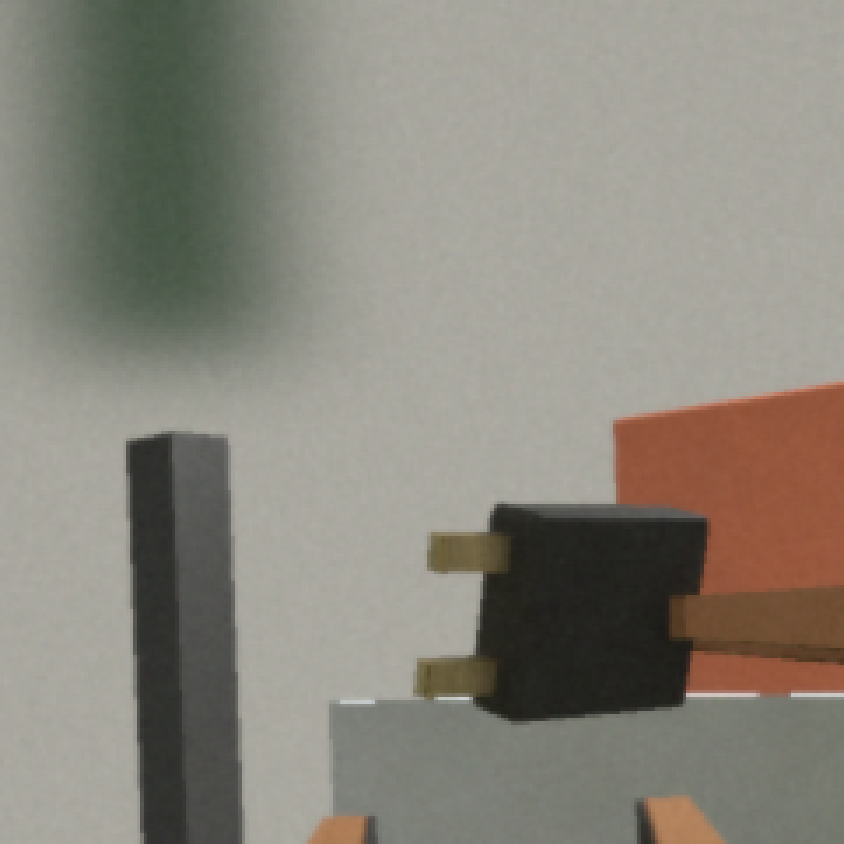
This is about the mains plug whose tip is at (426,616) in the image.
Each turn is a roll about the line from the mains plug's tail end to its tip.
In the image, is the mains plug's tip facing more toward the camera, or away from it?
toward
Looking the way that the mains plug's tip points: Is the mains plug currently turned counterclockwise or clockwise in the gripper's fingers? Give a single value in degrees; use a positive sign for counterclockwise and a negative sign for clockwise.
15
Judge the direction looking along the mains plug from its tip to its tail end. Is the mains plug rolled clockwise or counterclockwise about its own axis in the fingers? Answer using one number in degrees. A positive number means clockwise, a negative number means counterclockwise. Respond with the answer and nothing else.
15
